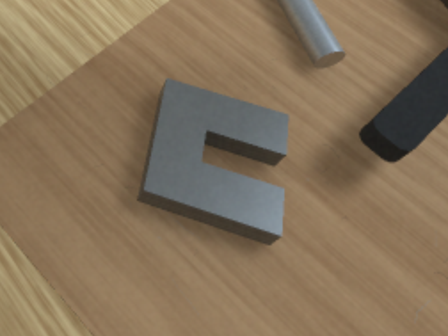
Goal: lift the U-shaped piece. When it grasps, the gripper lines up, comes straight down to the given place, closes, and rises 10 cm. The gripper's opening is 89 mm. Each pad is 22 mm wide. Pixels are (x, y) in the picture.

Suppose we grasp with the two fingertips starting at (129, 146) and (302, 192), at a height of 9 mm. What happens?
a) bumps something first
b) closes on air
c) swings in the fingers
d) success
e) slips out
d
